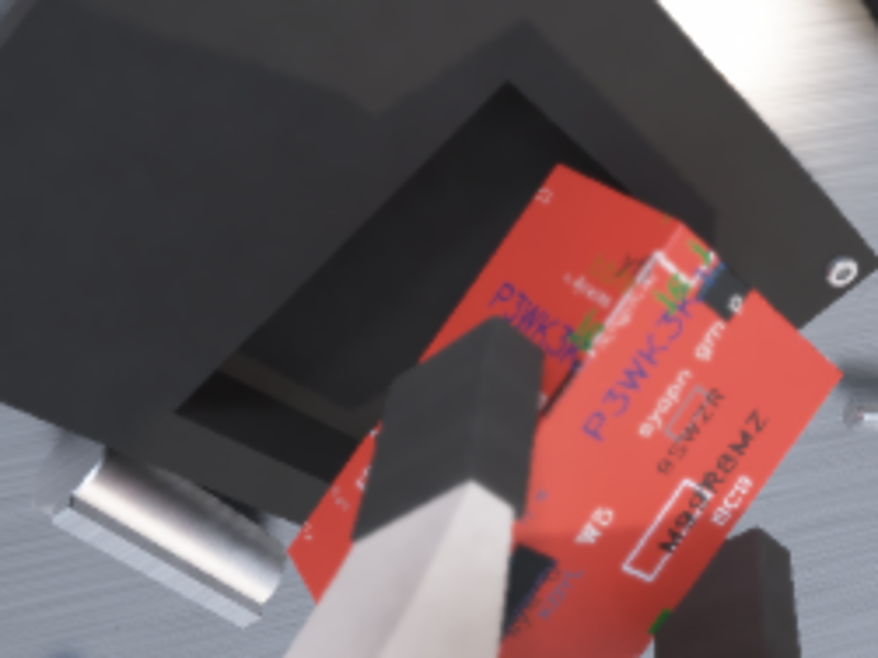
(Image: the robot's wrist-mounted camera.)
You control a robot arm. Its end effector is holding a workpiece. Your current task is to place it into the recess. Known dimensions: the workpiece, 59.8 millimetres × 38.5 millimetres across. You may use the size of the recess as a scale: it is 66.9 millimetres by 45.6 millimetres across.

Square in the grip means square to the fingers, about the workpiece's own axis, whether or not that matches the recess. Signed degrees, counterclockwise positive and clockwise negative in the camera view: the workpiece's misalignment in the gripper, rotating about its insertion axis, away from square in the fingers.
5°
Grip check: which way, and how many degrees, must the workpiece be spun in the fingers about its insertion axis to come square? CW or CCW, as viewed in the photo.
CW 5°
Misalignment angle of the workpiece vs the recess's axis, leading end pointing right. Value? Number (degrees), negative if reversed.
-19
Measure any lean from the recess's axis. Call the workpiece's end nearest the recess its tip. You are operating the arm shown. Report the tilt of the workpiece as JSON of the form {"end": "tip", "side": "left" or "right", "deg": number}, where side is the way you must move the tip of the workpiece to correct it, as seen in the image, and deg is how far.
{"end": "tip", "side": "right", "deg": 19}
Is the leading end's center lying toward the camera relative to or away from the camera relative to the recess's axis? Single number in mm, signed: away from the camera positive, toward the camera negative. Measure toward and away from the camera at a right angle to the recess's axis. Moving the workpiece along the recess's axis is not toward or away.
5.1
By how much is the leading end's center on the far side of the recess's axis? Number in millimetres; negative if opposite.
5.1
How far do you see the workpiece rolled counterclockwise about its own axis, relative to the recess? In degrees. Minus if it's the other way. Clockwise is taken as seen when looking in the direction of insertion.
0
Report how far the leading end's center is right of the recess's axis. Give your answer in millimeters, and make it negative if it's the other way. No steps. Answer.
6.6
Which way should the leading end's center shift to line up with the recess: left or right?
left
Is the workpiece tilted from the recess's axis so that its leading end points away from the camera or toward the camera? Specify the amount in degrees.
away, 11°
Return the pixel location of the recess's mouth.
[452, 340]
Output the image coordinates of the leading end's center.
[521, 416]
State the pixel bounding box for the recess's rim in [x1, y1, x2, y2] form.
[172, 79, 716, 522]
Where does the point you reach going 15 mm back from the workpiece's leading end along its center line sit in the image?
[577, 467]
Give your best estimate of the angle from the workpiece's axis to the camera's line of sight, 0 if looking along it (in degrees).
41°
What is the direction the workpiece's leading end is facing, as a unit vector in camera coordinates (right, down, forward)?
[-0.53, -0.40, 0.75]
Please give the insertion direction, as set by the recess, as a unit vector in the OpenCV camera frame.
[-0.25, -0.66, 0.71]
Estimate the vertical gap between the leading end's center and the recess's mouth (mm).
13.6 mm
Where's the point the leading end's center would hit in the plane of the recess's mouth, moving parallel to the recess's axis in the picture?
[502, 353]
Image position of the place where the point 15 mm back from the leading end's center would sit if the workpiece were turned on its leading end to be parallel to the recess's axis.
[545, 497]
